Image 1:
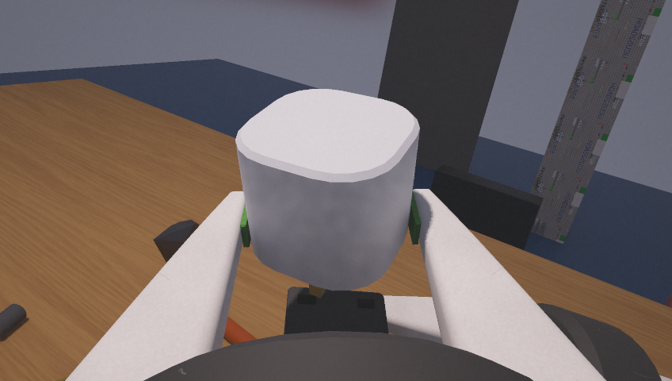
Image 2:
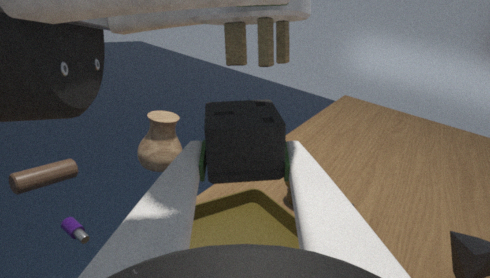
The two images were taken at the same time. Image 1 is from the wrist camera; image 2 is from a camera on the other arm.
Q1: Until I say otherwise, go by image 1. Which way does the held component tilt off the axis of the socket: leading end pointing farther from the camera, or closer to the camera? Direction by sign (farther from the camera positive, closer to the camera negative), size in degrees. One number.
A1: 1.4
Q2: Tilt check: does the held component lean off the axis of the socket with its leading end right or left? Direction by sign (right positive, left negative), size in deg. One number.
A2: 7.2
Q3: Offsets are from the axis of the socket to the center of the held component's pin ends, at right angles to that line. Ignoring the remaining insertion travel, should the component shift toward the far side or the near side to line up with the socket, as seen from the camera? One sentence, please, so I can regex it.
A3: It should shift toward the near side.
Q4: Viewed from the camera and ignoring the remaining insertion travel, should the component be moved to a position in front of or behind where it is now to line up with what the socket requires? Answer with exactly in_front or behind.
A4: in_front
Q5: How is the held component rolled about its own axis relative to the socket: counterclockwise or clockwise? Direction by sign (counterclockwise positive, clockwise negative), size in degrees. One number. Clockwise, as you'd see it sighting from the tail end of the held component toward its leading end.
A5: -27.7
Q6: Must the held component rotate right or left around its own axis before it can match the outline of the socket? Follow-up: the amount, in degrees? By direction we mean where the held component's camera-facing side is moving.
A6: right, 27.7°
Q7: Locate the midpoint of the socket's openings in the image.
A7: (337, 322)
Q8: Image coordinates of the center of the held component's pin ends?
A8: (331, 273)
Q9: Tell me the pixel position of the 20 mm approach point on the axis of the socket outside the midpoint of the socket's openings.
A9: (344, 284)
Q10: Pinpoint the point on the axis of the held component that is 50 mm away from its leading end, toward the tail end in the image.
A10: (329, 144)
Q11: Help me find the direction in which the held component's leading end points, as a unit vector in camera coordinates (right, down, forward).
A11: [0.01, 0.80, 0.60]
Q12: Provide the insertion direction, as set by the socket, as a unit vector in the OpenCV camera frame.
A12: [-0.12, 0.80, 0.59]
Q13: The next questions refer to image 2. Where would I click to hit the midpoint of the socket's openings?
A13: (241, 112)
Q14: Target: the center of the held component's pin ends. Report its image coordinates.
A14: (253, 65)
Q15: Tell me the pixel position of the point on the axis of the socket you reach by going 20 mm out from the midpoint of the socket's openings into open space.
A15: (240, 64)
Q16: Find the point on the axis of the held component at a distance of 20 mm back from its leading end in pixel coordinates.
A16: (251, 13)
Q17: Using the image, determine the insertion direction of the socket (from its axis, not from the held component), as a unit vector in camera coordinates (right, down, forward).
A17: [0.02, 0.92, 0.39]
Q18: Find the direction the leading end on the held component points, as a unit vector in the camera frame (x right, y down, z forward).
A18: [0.04, 0.96, 0.27]
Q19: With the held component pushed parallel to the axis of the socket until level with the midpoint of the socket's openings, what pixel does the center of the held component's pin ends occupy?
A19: (253, 108)
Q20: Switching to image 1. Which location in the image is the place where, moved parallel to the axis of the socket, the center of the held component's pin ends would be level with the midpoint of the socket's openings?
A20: (325, 309)
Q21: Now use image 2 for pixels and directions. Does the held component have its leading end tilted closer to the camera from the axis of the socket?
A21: yes
